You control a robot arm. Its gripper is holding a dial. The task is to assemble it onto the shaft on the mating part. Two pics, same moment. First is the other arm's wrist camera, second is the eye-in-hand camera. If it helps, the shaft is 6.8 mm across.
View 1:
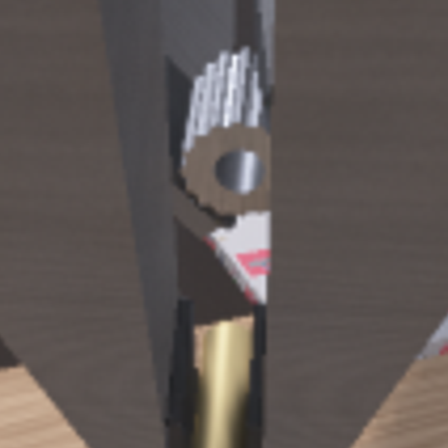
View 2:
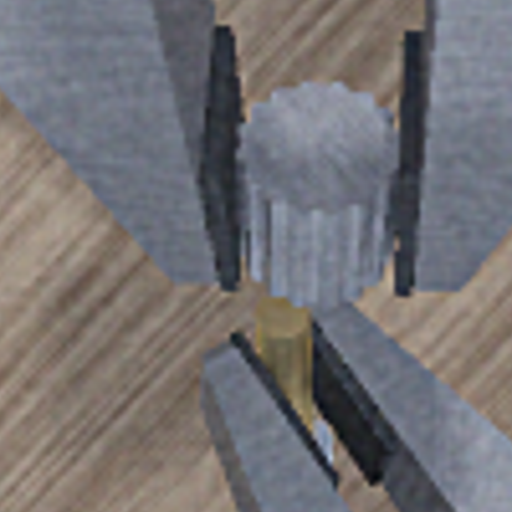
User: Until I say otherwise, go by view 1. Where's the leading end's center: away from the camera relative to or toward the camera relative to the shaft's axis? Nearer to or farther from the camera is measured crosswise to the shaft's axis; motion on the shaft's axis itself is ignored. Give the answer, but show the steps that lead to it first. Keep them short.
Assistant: View 1: leading end at [239, 171], shaft at [229, 342]
View 2: leading end at [316, 243], shaft at [281, 314]
Let g be the gap along the axis, d the offset away from view 1's camera, and s the offset to the right in view 1
s ≈ -0.6 mm
In view 1 it looks 23.2 mm out along the axis: 0.7 g - 0.72 d = 23.2
In view 2 it looks 7.1 mm out along the axis: 0.54 g + 0.7 d + 0.46 s = 7.1
Solving: g = 24.5 mm, d = -8.4 mm
Final answer: toward

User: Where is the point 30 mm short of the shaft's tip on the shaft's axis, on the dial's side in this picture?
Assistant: [241, 196]

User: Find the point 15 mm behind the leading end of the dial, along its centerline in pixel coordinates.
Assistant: [247, 104]

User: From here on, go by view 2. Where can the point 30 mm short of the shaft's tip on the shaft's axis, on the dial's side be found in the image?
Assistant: [270, 158]

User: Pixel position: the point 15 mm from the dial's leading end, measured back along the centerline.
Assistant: [319, 154]

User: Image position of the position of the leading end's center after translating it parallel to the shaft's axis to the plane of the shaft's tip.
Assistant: [320, 364]

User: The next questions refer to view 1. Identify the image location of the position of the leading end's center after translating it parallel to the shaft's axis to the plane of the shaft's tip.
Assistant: [228, 293]
